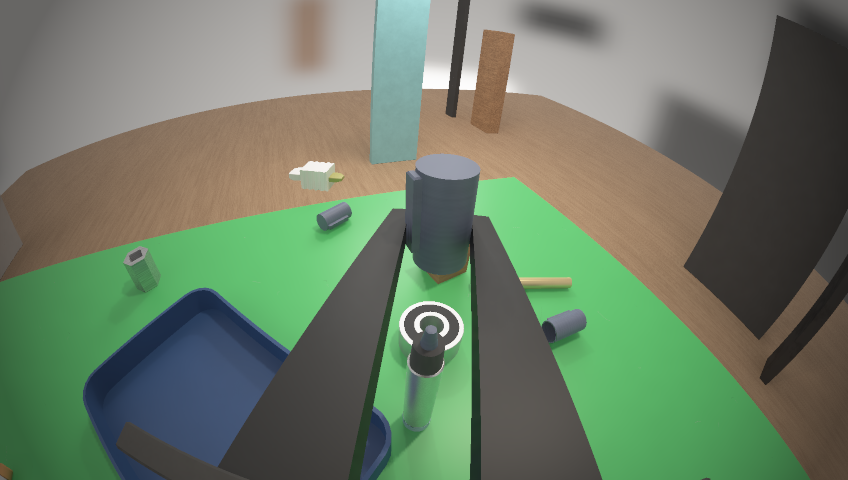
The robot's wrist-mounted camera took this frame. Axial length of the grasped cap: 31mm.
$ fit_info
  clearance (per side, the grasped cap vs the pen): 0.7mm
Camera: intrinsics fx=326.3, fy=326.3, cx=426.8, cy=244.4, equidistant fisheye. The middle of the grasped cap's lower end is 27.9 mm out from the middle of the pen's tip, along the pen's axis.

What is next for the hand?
Swing the grasped cap's rear end 2 degrees right, pivoting on its bottom. Shift the grasped cap 1.0 mm right and 7.4 mm closer to the camera. Then guide it straight on.
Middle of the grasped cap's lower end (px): (439, 257)
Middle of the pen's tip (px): (431, 329)
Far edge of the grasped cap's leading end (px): (441, 241)
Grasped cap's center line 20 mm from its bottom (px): (444, 202)
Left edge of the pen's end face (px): (425, 328)
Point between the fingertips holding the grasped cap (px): (440, 218)
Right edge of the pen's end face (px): (436, 330)
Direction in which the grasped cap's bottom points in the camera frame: [-0.05, 0.79, 0.61]
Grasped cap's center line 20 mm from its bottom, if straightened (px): (447, 202)
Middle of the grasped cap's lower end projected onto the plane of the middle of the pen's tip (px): (431, 314)
